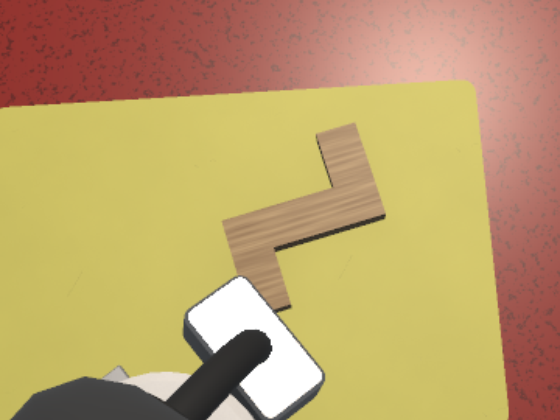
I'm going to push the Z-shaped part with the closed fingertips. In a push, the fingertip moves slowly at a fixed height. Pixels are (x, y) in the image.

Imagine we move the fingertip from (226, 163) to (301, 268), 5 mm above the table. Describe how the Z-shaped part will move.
It slides, and turns counterclockwise by about 40° (seen from above).
